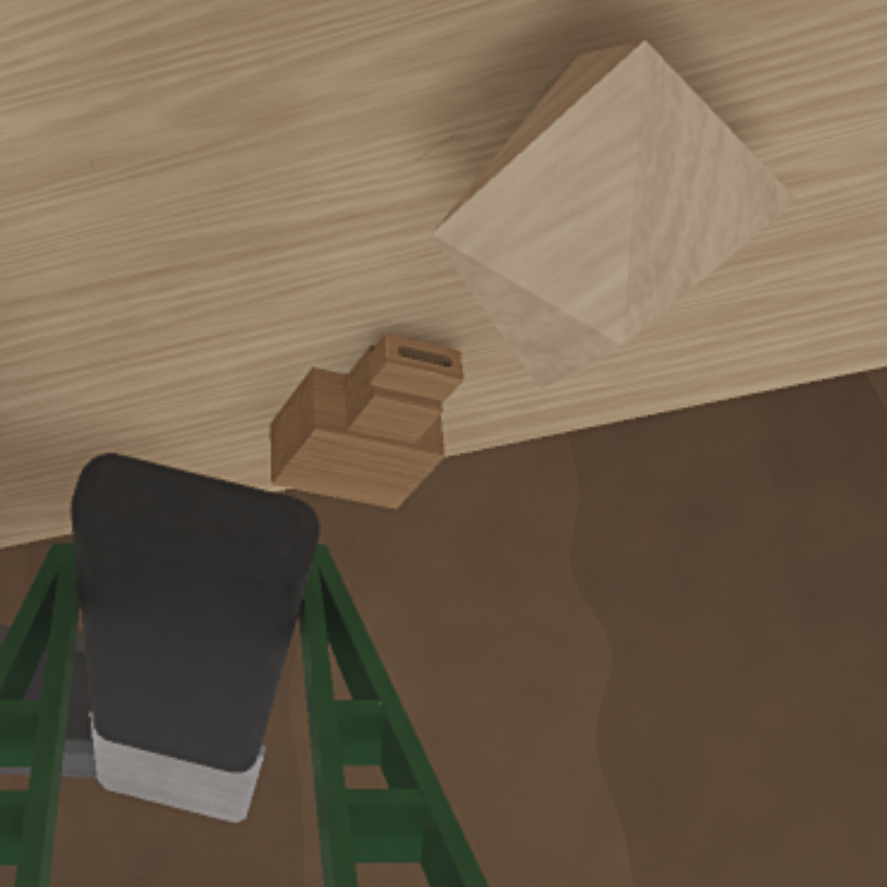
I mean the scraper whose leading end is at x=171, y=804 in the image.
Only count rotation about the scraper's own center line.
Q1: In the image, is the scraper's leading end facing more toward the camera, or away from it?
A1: away
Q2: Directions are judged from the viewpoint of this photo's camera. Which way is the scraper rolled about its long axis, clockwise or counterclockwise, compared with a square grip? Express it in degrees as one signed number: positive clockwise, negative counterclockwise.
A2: 14.2
